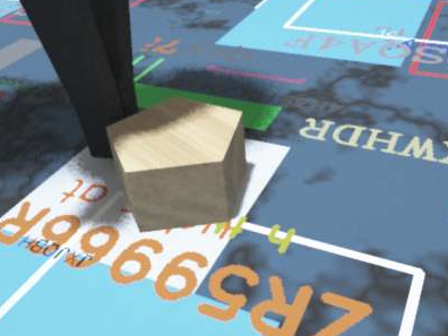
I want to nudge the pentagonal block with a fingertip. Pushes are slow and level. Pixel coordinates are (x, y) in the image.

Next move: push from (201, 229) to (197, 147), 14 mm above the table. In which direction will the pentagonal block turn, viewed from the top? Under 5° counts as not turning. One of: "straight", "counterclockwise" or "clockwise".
counterclockwise
